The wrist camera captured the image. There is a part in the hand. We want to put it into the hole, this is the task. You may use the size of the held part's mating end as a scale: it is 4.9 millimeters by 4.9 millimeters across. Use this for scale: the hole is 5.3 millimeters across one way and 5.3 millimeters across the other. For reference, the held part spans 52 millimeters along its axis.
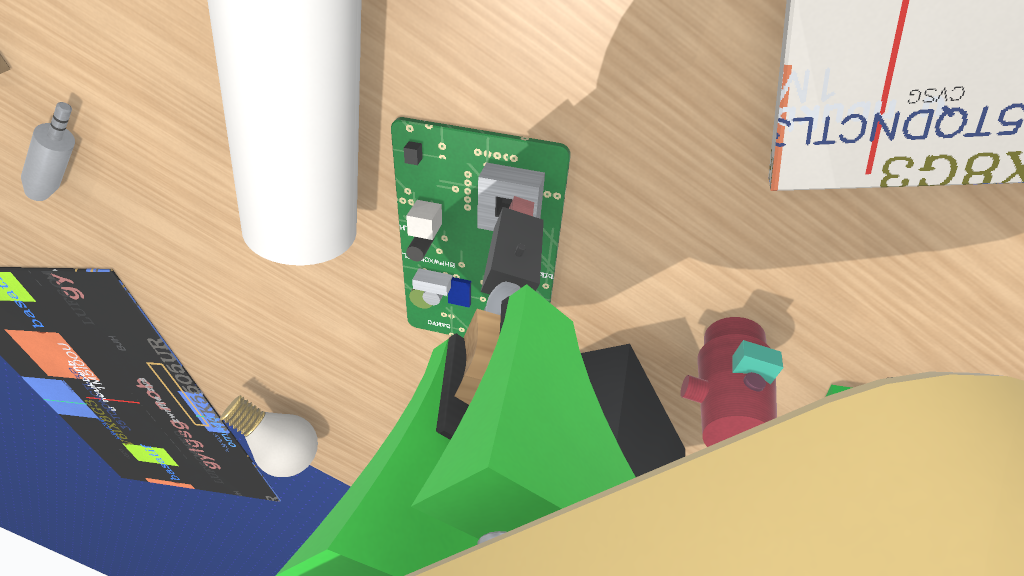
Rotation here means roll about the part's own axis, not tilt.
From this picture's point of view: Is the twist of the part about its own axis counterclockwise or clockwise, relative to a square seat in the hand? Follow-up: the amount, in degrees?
Counterclockwise, 27.3°
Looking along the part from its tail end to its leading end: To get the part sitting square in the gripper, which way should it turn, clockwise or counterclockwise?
Clockwise
